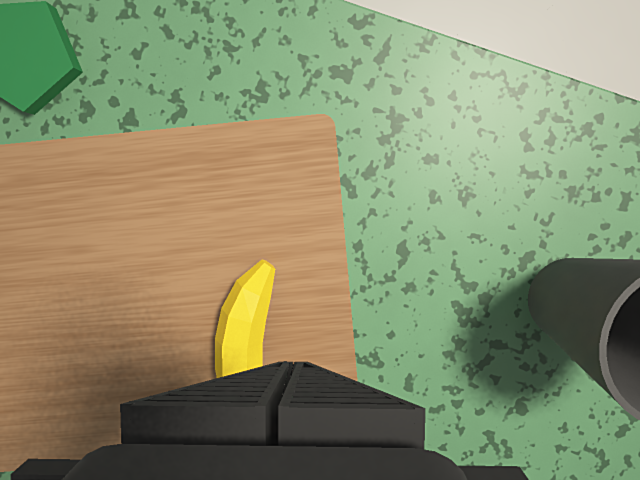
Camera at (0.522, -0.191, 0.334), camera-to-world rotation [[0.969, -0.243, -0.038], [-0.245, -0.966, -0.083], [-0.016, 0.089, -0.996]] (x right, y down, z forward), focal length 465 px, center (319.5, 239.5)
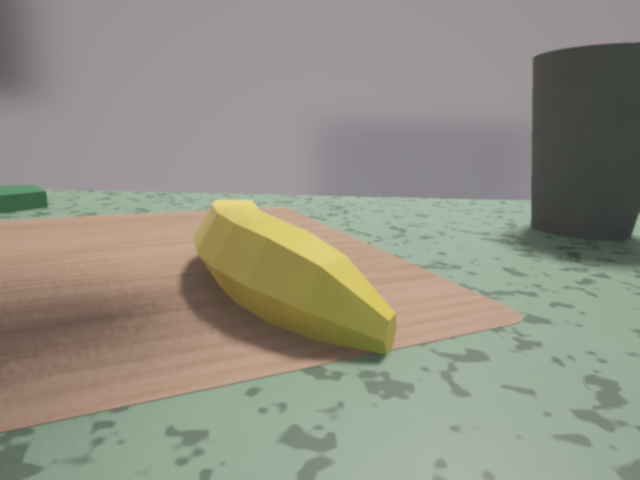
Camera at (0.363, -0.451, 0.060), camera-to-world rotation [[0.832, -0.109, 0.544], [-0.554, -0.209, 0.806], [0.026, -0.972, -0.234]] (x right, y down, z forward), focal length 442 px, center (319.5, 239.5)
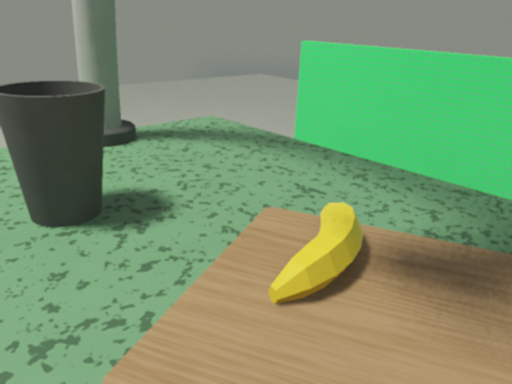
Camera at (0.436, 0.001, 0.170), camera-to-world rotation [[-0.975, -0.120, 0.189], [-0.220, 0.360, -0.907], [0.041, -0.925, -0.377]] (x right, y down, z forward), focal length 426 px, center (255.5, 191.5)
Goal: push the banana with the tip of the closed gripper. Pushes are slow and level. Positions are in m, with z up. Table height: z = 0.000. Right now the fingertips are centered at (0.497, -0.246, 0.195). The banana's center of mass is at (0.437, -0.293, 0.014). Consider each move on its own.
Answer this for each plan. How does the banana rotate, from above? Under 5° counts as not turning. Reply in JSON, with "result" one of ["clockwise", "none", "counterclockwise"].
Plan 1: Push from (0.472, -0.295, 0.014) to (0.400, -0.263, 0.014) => {"result": "counterclockwise"}
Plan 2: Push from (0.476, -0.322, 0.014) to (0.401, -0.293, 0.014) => {"result": "clockwise"}
